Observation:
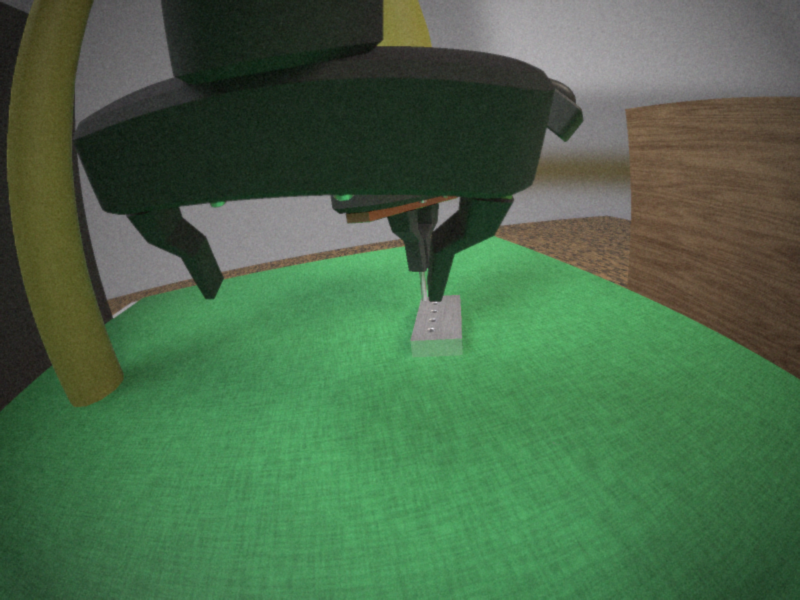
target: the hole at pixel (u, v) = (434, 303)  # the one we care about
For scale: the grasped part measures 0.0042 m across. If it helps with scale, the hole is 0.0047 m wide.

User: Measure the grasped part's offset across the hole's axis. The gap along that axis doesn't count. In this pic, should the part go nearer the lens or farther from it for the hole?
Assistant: Nearer
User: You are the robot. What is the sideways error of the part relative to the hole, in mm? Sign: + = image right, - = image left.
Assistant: -7.0 mm
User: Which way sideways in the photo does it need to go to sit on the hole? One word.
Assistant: right
